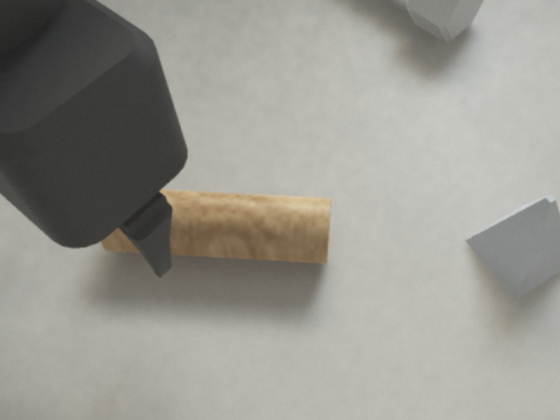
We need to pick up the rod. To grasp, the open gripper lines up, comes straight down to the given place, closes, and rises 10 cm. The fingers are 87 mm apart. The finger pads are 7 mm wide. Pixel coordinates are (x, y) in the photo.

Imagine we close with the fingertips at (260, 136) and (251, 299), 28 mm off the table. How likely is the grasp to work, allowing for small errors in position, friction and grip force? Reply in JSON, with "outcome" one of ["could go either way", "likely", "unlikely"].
{"outcome": "unlikely"}
